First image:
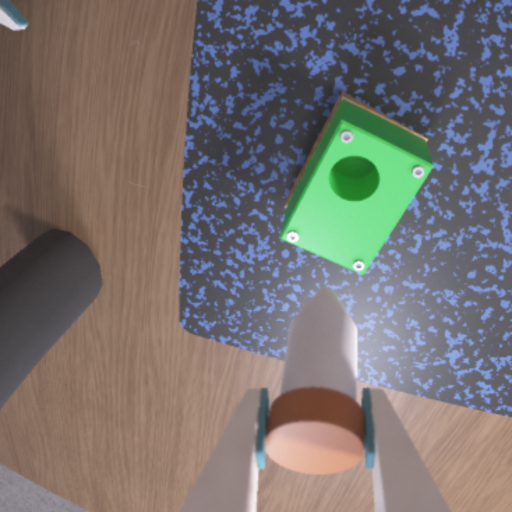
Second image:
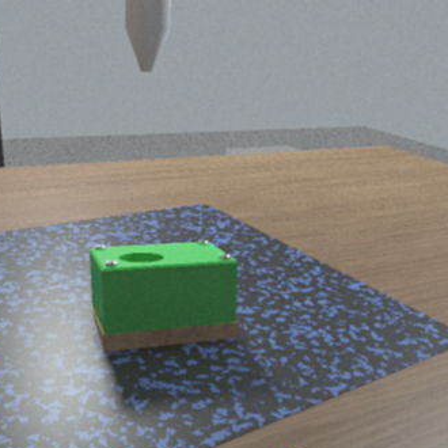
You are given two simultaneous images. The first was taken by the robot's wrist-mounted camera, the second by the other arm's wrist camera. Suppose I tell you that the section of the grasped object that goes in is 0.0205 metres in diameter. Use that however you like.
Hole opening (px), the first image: [354, 179]
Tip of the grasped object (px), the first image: [326, 292]
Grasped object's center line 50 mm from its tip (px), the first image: [316, 417]
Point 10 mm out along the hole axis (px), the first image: [354, 188]
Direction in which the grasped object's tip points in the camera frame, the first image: [0.06, -0.60, 0.80]
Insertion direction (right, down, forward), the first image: [0.07, -0.55, 0.83]
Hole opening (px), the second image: [141, 257]
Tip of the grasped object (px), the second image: [146, 71]
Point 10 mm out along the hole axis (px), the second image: [140, 238]
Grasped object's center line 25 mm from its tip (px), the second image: [147, 12]
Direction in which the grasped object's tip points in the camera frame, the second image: [-0.06, 0.96, 0.27]
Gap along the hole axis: 90.1 mm
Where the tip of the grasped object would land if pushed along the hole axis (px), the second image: [149, 260]
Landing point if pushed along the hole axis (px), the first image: [336, 175]

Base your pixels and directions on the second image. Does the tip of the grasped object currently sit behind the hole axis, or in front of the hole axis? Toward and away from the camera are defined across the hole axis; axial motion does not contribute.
In front

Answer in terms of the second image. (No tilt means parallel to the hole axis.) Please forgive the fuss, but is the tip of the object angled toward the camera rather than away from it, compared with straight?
Yes

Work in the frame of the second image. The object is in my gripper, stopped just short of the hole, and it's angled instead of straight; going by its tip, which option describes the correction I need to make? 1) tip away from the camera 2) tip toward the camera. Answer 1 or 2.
1

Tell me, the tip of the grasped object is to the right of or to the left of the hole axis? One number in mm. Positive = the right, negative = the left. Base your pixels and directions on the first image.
-8.7

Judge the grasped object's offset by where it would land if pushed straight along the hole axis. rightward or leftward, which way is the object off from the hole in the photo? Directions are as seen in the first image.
leftward
